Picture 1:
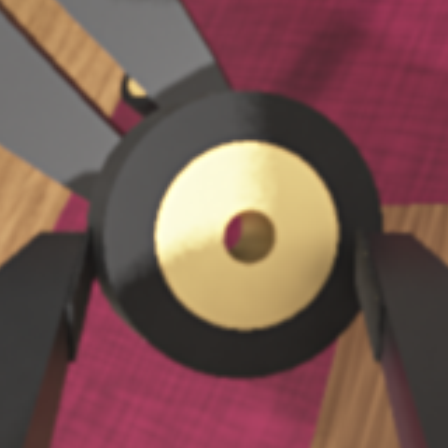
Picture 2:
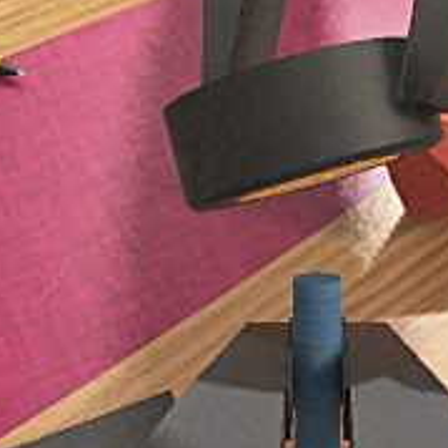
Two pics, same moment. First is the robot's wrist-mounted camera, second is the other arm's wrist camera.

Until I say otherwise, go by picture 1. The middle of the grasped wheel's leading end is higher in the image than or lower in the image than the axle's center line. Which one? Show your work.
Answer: Leading end at (218, 227), axle at (192, 186)
Gap along the axis ≈ 11.3 mm
Pushed straight on, it lands at (222, 216)
Its miss has a component of 29.7 px down in the image
Scale that way ≈ 7.26 px/mm
Offset = 29.7 / 7.26 = 4.1 mm
=> lower
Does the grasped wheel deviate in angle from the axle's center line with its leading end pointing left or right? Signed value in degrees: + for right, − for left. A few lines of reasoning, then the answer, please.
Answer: Leading end at (218, 227)
10 mm back along its center line: (241, 234)
If it were straight, that would be at (213, 239)
The difference has a component of 28.1 px right
At about 8.6 px/mm, that's 28.1 / 8.6 = 3.3 mm
Its rear end leans asin(3.3 / 10) = 19° that way, so its leading end points left
=> -19
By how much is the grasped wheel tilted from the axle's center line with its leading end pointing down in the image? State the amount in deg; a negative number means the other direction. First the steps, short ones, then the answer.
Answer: Leading end at (218, 227)
10 mm back along its center line: (241, 234)
If it were straight, that would be at (213, 239)
The difference has a component of 4.8 px up in the image
At about 8.4 px/mm, that's 4.8 / 8.4 = 0.6 mm
Its rear end leans asin(0.6 / 10) = 3° that way, so its leading end points down in the image
=> 3
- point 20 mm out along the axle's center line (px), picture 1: (179, 203)
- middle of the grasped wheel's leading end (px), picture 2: (318, 178)
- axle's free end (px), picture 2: (317, 278)
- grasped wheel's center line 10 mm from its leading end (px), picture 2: (297, 102)
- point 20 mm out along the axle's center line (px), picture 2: (317, 113)
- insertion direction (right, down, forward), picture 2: [0.00, 1.00, 0.04]
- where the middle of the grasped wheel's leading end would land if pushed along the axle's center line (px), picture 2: (318, 267)
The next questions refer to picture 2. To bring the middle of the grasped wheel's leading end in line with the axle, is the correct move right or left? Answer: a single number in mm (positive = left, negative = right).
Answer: 0.1
